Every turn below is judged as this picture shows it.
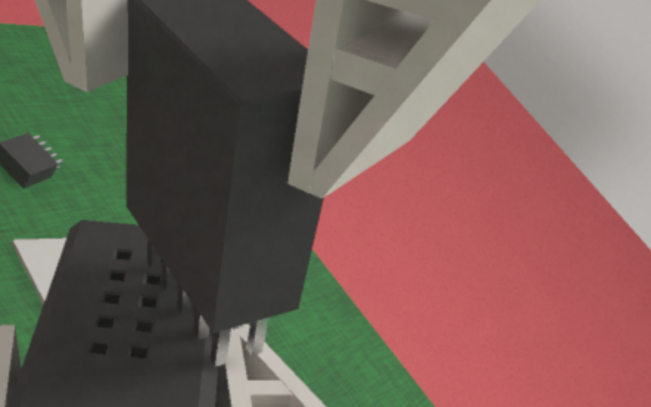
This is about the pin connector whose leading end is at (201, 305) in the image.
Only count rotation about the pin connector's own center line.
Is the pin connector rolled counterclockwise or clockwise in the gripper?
Clockwise
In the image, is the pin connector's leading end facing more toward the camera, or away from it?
Away
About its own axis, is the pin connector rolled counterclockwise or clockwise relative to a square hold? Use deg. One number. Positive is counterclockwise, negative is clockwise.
-24
